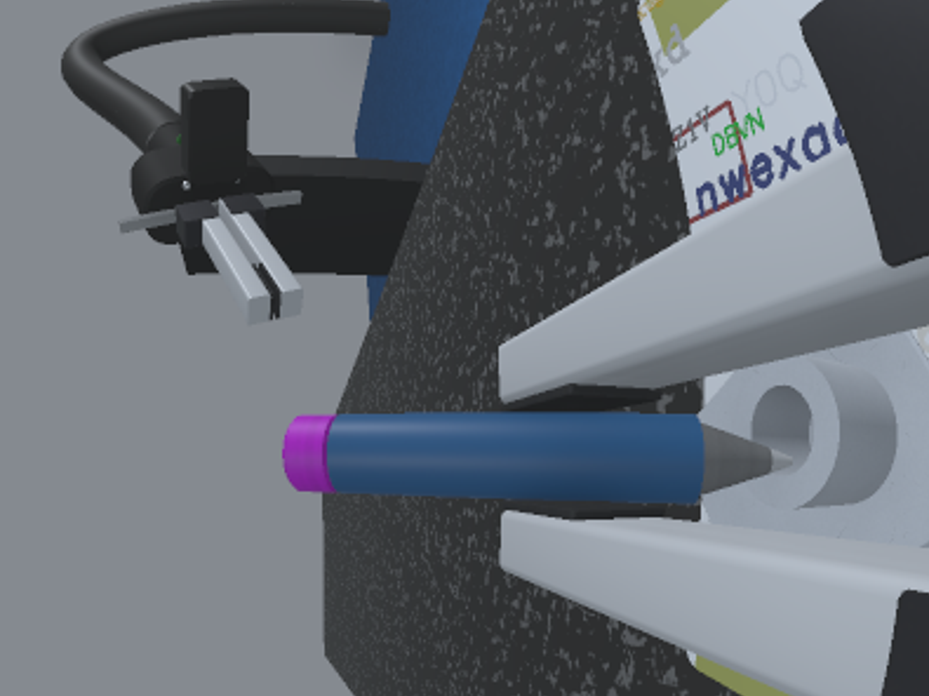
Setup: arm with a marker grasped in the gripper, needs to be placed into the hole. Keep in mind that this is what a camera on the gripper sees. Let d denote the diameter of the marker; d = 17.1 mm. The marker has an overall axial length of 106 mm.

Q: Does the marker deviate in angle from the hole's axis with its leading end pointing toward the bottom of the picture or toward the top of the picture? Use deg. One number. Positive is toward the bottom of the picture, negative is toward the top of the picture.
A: -0.4
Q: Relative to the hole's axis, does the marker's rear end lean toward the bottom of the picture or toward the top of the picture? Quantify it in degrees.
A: 0.4° down
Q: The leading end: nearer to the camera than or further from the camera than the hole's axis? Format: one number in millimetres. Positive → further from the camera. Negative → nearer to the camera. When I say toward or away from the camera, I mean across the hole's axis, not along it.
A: -3.4
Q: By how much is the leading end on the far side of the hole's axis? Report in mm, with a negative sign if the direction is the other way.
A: -3.4
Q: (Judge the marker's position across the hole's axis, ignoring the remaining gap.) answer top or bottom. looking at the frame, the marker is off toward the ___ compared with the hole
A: bottom
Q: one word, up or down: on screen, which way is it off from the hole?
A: down
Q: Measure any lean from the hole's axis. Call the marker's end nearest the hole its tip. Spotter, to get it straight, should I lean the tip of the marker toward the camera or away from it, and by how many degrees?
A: Away from the camera, 28.9°
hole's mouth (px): [781, 430]
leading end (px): [791, 461]
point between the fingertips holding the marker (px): [542, 457]
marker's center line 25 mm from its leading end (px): [679, 458]
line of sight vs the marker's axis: 66.4°
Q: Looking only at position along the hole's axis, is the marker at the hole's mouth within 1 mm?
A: yes
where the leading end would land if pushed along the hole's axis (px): [792, 461]
